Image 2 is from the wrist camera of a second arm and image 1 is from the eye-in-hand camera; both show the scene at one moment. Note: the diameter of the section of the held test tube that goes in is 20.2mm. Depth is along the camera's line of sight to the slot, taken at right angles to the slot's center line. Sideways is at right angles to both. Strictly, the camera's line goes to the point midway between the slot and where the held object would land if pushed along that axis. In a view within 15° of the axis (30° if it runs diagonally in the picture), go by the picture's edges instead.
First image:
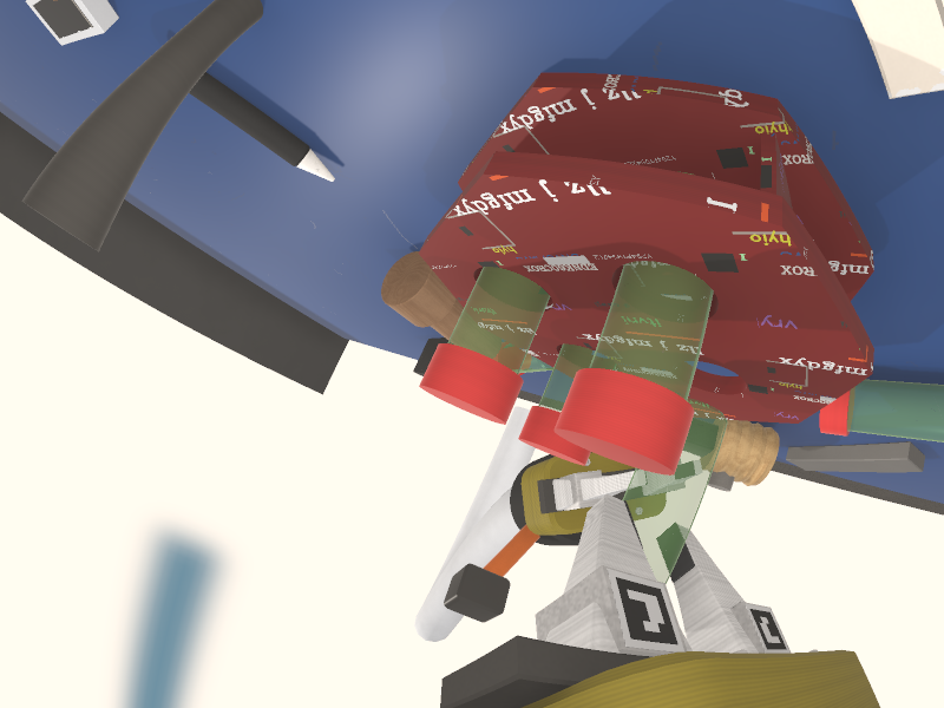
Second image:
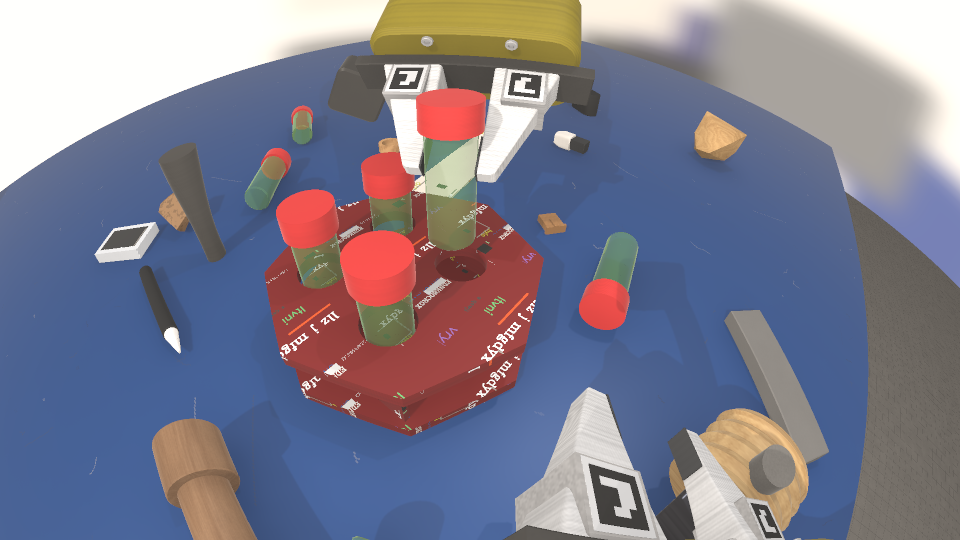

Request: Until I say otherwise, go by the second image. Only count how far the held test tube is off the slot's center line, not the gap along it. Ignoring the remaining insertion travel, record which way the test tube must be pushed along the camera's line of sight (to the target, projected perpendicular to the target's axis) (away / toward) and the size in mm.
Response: Toward, 3.3 mm

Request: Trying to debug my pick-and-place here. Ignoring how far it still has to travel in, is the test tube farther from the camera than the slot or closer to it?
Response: Farther

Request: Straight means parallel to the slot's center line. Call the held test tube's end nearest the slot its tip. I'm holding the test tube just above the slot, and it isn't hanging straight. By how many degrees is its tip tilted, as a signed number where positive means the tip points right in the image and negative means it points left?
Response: 1.7°

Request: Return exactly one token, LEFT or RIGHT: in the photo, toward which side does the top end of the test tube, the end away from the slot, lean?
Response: LEFT

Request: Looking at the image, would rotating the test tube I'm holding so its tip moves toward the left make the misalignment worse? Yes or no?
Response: No

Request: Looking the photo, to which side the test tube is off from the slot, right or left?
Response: Left

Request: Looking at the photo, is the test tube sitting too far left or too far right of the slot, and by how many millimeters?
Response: Too far left, 4.3 mm

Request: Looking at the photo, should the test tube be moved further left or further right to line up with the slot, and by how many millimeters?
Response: Further right, 4.3 mm
